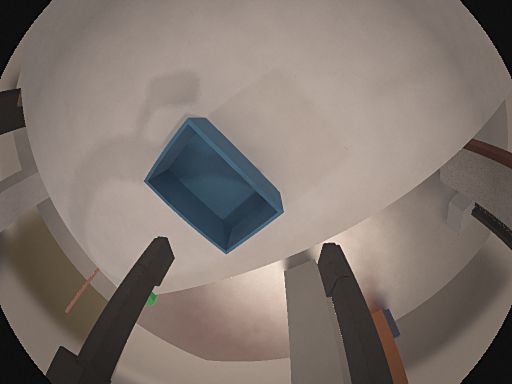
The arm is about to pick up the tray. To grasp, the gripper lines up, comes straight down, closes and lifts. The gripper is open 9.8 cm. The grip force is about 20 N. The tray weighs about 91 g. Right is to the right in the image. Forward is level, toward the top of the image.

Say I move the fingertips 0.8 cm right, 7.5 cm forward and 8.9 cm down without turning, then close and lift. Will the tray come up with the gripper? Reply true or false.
false

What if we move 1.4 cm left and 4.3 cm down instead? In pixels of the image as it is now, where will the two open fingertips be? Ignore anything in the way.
(178, 215) and (290, 218)

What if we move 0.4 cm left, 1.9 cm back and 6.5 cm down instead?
(199, 221) and (295, 223)

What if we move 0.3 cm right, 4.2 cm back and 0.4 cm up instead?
(188, 289) and (311, 295)

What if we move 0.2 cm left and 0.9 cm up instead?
(163, 256) and (319, 264)

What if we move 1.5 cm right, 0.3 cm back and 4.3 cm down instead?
(208, 220) and (322, 221)

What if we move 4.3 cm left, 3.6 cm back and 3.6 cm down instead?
(159, 246) and (254, 255)

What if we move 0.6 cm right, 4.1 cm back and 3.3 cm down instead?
(203, 258) and (308, 261)

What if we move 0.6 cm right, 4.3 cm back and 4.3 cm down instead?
(206, 253) and (305, 255)
